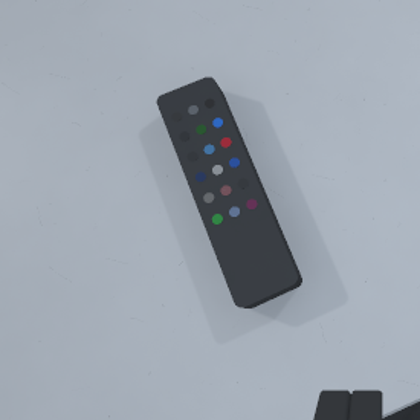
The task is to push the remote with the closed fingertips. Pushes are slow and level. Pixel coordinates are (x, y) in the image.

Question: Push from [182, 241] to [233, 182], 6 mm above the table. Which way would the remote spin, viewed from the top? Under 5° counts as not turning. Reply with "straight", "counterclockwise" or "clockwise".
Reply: straight
